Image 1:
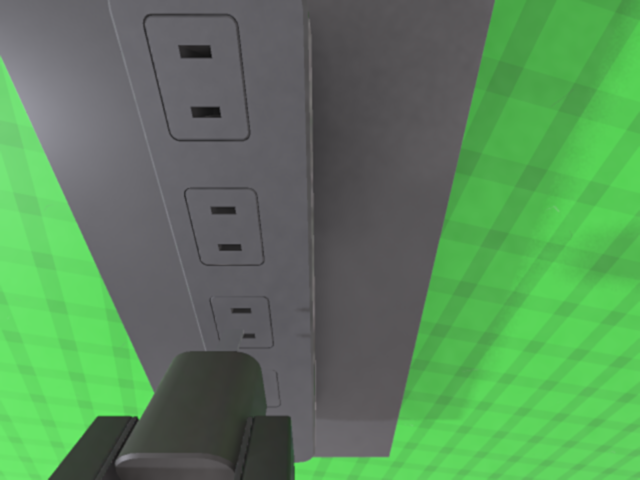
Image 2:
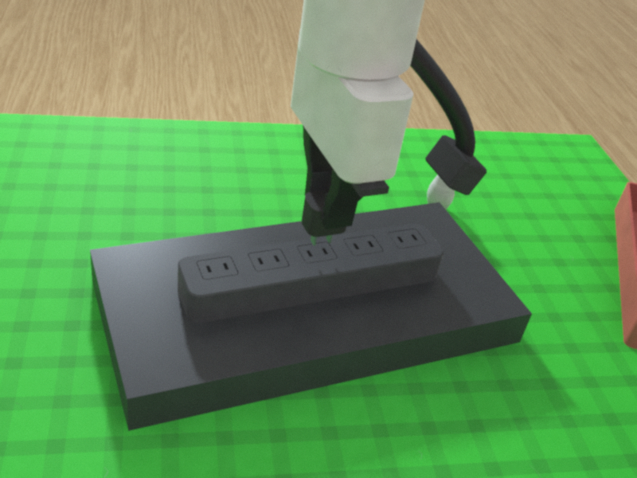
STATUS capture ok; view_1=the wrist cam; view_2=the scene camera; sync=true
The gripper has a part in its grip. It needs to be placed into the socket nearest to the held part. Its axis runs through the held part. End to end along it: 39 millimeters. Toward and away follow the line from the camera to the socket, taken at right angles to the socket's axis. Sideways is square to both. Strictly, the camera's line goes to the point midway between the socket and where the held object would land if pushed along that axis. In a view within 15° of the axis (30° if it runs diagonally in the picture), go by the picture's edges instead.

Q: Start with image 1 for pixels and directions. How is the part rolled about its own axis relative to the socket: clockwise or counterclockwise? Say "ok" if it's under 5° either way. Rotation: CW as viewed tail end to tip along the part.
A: ok
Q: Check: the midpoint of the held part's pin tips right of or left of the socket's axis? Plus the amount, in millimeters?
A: Right, 0.2 mm
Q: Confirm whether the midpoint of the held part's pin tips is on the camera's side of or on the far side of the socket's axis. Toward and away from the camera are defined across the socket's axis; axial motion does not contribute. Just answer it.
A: Camera's side
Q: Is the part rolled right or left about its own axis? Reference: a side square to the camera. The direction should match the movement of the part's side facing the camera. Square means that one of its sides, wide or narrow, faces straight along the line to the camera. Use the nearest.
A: Left
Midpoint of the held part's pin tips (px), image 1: (237, 343)
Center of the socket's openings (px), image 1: (243, 323)
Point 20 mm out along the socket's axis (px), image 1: (227, 371)
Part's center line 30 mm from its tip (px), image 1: (203, 443)
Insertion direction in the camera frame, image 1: [0.00, -0.46, 0.89]
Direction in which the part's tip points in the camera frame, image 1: [0.00, -0.46, 0.89]
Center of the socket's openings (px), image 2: (317, 252)
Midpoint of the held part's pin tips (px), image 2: (320, 242)
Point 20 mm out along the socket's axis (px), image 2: (320, 231)
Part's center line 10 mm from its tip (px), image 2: (322, 231)
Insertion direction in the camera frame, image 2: [-0.13, 0.78, 0.61]
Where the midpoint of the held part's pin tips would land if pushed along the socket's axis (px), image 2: (318, 252)
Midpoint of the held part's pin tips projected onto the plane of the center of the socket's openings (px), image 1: (244, 321)
